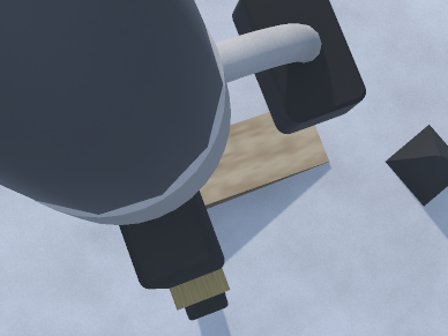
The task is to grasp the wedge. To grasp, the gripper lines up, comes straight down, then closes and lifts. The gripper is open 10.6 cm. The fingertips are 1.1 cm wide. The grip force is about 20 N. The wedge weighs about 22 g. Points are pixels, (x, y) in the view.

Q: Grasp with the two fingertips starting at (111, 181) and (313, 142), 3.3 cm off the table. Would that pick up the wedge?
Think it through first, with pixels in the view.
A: Way in: clear.
Between the pads: nothing. They close 1.0 cm short of it.
Answer: No.
